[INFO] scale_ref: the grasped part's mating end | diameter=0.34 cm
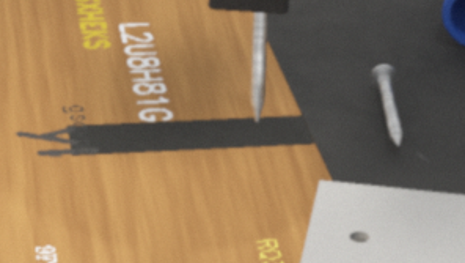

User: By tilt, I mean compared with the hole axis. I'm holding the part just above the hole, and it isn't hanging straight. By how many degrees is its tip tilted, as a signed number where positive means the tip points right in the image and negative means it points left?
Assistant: 2°
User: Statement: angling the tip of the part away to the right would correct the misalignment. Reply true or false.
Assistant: false
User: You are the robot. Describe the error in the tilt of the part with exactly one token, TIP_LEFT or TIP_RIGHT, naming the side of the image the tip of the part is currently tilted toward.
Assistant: TIP_RIGHT
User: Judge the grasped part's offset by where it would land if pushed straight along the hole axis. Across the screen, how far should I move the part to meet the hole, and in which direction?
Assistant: 25.5 mm to the right
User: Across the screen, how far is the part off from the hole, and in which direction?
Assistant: 25.5 mm to the left
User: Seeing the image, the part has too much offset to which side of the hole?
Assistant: The left
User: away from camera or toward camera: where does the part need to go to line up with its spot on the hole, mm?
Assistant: toward camera, 18.5 mm
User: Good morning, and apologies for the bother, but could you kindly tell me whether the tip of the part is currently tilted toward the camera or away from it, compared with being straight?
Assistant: Toward
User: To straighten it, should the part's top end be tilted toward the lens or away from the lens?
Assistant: Toward the lens, 27 degrees.
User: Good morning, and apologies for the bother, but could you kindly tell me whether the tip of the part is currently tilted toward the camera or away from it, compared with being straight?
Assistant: Toward
